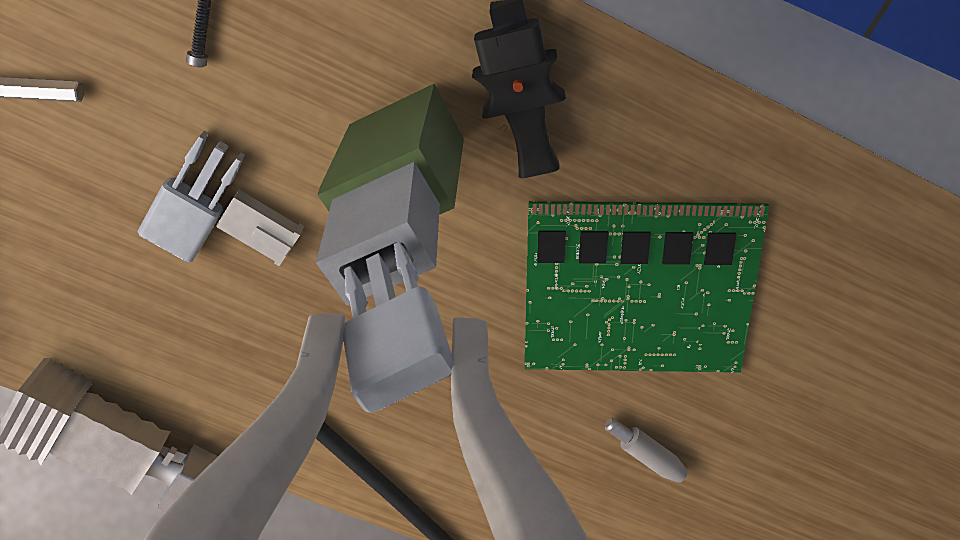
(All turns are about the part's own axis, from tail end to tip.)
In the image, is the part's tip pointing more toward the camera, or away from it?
away

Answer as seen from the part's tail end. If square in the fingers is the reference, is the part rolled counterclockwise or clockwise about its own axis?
counterclockwise

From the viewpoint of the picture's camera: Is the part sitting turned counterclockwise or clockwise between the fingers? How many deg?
counterclockwise, 26°
